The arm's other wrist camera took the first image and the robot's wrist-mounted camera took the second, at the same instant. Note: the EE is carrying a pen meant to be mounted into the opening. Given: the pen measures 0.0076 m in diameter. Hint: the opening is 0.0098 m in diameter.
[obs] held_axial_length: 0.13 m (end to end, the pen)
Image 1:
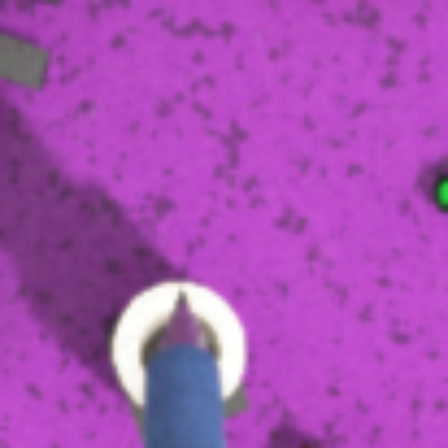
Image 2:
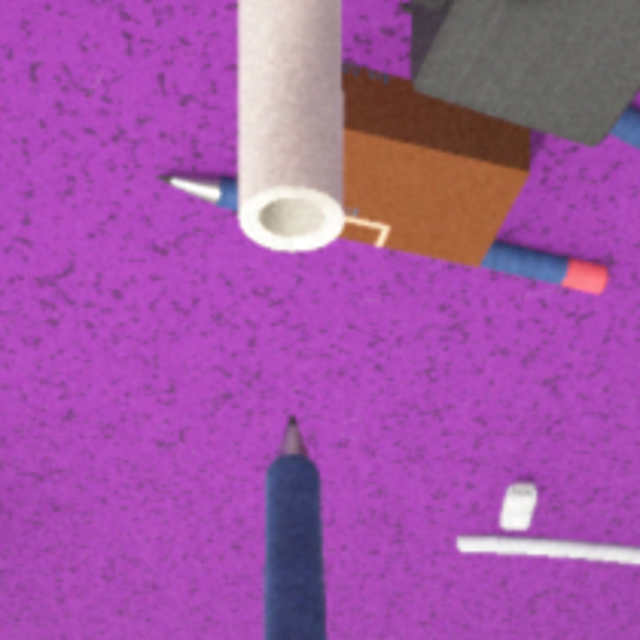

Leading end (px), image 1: [182, 291]
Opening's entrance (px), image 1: [179, 351]
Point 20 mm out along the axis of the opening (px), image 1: [180, 341]
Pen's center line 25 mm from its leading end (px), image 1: [184, 429]
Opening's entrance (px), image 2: [292, 219]
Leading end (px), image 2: [292, 416]
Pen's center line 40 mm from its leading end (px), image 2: [294, 580]
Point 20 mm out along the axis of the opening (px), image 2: [292, 347]
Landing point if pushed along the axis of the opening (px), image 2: [290, 238]
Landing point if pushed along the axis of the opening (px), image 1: [180, 310]
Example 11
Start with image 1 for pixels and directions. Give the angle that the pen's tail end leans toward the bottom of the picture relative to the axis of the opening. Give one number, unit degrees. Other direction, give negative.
+34
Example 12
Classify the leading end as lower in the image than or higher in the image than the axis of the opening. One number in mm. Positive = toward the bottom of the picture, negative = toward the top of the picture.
-5
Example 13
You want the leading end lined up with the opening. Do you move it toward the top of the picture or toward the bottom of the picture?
Down
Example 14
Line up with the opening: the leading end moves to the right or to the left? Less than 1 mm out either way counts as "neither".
neither
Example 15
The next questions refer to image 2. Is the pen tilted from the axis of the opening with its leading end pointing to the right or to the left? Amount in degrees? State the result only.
0°
